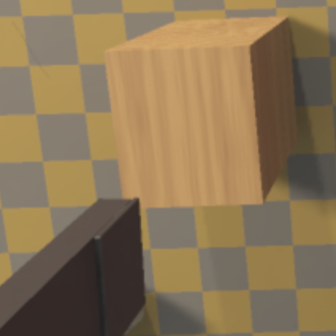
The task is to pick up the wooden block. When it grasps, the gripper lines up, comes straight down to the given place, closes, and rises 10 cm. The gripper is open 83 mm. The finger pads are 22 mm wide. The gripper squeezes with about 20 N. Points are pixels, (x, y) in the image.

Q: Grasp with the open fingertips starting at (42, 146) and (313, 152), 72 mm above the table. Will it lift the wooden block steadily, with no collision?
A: No.
